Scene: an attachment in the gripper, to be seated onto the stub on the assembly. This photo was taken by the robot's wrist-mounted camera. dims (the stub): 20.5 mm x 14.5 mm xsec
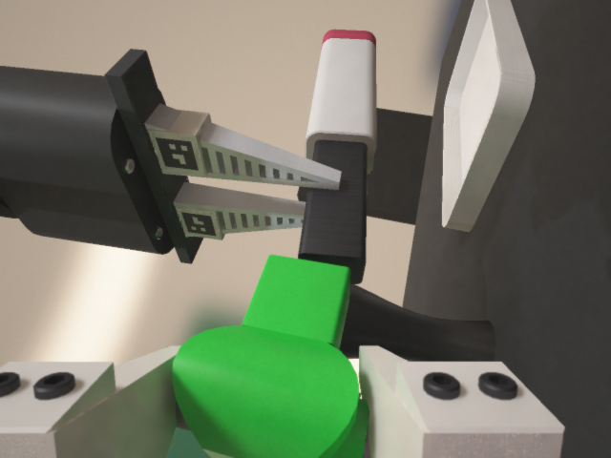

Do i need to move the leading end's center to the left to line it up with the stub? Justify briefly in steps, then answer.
Leading end at [310, 278], stub at [330, 269]
Gap along the axis ≈ 2.5 mm
Pushed straight on, it lands at [311, 271]
Its miss has a component of 19.3 px to the left
Scale that way ≈ 3.22 px/mm
Offset = 19.3 / 3.22 = 6.0 mm
So: No

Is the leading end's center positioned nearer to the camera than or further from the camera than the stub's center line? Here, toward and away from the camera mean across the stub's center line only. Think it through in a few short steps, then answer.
Leading end at [310, 278], stub at [330, 269]
Gap along the axis ≈ 2.5 mm
Pushed straight on, it lands at [311, 271]
Its miss has a component of 4.5 px further from the camera
Scale that way ≈ 1.83 px/mm
Offset = 4.5 / 1.83 = 2.5 mm
So: Further

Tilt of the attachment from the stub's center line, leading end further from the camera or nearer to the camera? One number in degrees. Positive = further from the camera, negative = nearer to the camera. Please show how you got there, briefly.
If it were straight, the attachment would be seen about 57° from end-on
It's seen about 57° from end-on
Its rear end leans 57 - 57 = 0°
So: 0

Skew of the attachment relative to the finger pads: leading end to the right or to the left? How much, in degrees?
Right, 14°

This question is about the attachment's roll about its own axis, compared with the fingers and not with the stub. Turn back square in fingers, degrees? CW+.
+3°

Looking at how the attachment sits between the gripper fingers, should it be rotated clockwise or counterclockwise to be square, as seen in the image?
Clockwise

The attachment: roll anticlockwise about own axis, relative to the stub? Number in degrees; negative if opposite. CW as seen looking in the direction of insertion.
3

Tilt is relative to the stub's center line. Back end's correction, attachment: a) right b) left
a

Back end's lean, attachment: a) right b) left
b

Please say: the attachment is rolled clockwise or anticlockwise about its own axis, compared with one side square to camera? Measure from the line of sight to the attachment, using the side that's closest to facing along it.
Anticlockwise
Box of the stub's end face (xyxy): [297, 252, 366, 285]
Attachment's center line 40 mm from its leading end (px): [271, 410]
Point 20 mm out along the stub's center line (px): [326, 328]
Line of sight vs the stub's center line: 55°
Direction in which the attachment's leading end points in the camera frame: [0.25, -0.73, 0.63]
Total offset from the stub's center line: 6.5 mm
